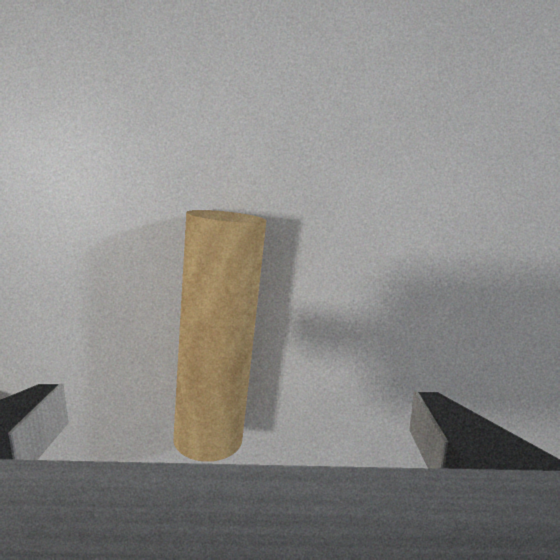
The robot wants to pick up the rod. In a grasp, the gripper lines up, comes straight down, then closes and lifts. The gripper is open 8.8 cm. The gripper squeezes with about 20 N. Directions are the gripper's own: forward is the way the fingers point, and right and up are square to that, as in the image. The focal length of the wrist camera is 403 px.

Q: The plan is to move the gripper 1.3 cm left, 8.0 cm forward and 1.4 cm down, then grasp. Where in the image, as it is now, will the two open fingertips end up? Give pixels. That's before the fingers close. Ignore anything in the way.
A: (133, 333) and (326, 337)

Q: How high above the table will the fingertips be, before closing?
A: 1.1 cm

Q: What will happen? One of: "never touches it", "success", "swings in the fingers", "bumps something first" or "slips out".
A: success

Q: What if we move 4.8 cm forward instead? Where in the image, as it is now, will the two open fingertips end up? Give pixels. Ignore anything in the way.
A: (134, 330) and (371, 335)
